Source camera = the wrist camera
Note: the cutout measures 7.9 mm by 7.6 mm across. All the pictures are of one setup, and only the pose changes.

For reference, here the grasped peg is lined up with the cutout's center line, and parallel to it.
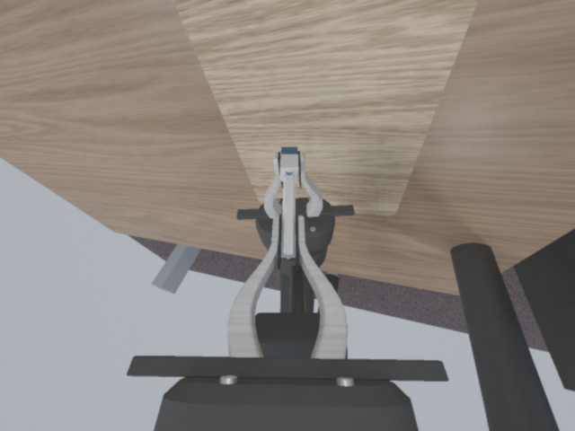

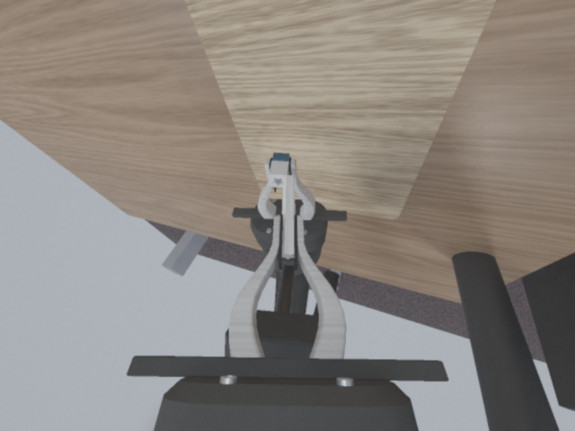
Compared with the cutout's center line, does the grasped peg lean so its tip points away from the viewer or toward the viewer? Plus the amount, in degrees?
away, 3°
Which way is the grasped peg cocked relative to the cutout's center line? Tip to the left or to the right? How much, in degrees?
left, 4°
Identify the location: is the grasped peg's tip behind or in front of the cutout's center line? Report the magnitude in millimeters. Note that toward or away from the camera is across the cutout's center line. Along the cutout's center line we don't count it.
in front, 5.7 mm

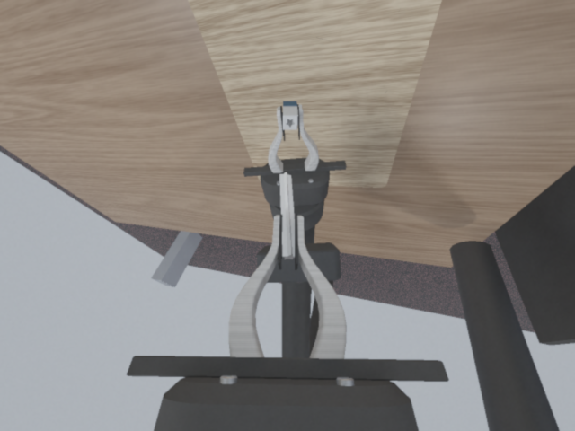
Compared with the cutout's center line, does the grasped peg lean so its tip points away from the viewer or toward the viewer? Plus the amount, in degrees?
toward, 2°
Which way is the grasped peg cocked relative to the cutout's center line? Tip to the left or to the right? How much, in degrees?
left, 2°
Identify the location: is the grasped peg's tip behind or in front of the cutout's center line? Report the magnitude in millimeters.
behind, 1.6 mm
